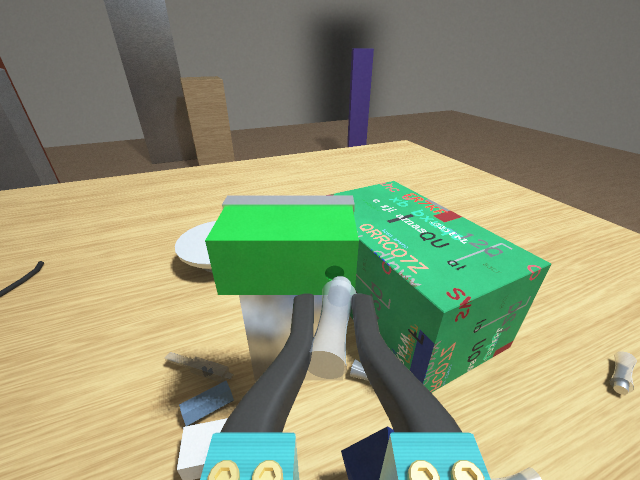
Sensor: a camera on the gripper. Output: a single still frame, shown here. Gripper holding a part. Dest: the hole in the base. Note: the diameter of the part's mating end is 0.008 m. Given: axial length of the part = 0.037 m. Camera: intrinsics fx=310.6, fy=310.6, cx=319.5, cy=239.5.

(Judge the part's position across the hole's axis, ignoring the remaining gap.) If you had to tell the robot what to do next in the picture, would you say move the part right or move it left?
I'd say move it left.
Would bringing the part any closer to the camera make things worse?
Yes
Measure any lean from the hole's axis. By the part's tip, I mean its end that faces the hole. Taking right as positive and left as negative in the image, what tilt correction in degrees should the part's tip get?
-11°
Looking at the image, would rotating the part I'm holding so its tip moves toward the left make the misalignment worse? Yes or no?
No
